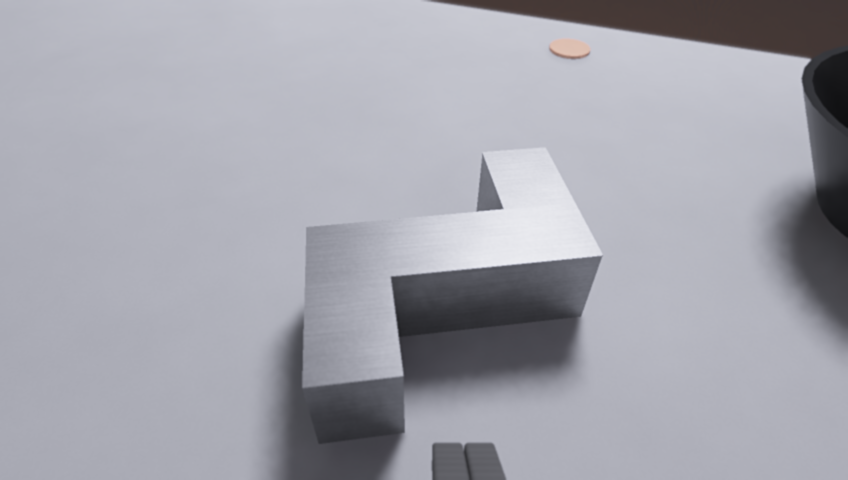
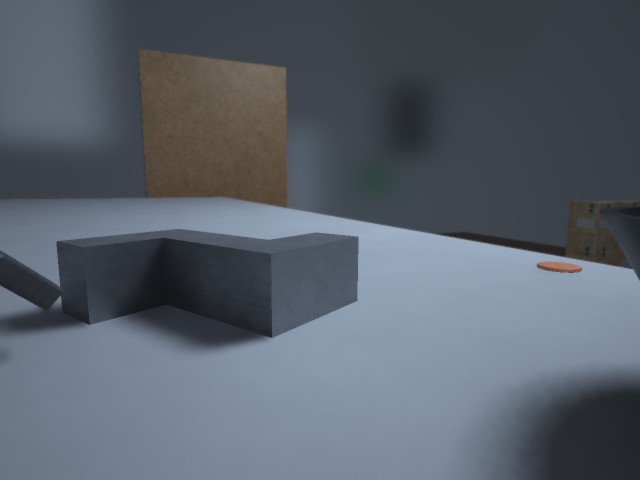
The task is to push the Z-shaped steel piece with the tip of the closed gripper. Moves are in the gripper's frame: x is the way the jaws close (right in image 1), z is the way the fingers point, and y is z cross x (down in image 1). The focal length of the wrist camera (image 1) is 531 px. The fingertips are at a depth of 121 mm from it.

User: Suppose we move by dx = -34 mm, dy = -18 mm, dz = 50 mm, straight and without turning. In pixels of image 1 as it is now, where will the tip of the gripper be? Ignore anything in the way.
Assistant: (344, 335)

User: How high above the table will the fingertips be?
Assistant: -5 mm

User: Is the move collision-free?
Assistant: No
